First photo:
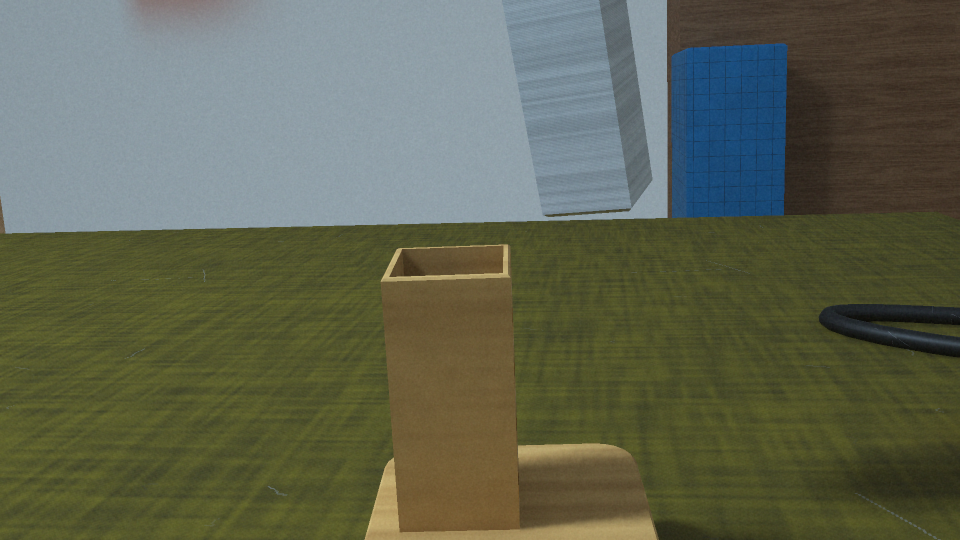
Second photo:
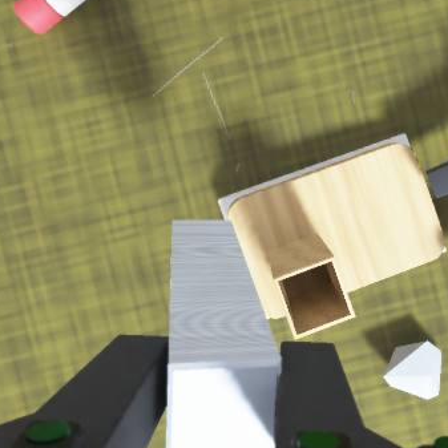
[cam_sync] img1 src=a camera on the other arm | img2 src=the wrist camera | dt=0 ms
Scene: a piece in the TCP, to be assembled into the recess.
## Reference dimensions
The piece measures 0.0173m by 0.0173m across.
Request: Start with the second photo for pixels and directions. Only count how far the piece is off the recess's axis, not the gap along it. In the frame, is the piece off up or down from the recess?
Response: up
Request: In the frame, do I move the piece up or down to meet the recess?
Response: down
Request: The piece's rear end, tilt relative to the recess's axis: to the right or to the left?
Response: right
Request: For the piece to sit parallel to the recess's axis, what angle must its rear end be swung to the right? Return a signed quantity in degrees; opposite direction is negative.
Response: -7
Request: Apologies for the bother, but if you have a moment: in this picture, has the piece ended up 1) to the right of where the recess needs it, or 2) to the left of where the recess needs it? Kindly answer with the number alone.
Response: 2
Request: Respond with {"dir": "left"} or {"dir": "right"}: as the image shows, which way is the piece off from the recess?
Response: {"dir": "left"}
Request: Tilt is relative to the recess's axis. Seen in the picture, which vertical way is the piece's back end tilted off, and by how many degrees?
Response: Down, 7°
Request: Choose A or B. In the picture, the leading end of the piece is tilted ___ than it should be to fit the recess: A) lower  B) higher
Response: B
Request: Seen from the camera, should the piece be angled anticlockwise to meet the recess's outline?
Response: Yes
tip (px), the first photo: (599, 200)
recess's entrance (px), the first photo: (449, 260)
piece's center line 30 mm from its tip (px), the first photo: (573, 45)
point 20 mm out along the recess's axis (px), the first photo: (442, 140)
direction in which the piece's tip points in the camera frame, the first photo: [0.20, 0.93, 0.32]
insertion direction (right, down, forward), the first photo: [0.04, 0.97, 0.26]
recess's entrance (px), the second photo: (314, 298)
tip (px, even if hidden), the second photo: (200, 247)
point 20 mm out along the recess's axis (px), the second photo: (322, 317)
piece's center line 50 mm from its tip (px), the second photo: (210, 317)
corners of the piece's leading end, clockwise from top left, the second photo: (174, 221), (228, 221), (226, 272), (173, 273)
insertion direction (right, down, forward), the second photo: [-0.07, 0.00, 1.00]
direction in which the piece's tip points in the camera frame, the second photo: [-0.19, -0.12, 0.97]
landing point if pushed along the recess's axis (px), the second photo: (201, 245)
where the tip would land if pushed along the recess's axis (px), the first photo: (599, 219)
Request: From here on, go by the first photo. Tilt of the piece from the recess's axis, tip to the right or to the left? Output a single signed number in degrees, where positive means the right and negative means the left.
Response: 9
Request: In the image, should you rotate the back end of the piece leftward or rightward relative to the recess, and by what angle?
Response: Rightward, 9°
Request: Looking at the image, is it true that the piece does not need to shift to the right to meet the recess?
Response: Yes
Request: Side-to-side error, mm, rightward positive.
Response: 27.2 mm
